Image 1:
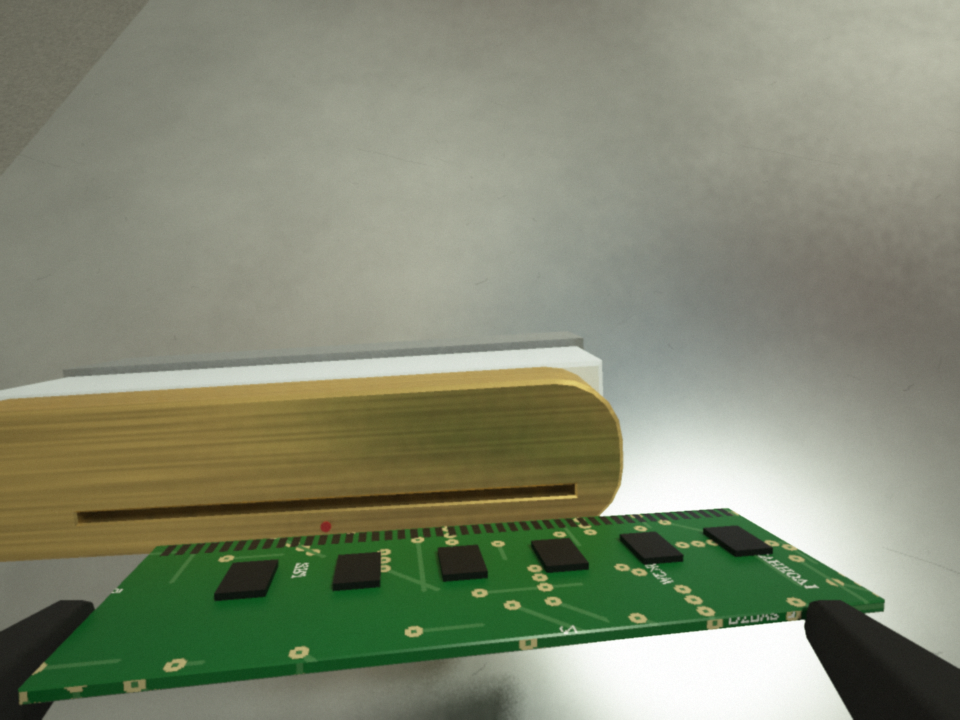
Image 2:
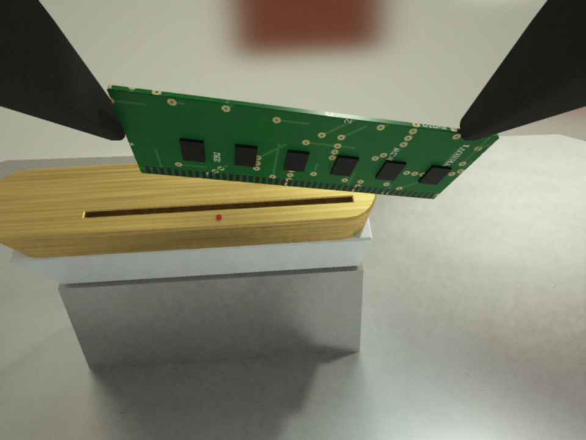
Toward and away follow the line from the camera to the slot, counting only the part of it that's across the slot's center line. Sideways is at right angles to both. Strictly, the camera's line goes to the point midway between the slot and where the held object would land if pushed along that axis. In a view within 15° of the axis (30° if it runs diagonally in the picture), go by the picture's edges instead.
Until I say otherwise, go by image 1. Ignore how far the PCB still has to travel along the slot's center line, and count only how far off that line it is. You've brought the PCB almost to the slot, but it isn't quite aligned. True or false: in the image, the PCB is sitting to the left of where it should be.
False

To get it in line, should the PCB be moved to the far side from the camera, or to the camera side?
To the far side from the camera, 11.6 mm.

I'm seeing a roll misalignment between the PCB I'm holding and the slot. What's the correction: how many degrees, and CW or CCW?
4° CCW

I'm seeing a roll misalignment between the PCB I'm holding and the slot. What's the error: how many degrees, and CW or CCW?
4° CW

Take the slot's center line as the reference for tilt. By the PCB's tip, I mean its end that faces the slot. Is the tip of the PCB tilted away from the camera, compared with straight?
Yes

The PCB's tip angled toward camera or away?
away

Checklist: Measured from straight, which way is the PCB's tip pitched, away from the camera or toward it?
The tip is pitched 5° away from the camera.

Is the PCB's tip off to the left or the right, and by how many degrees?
The left, 9°
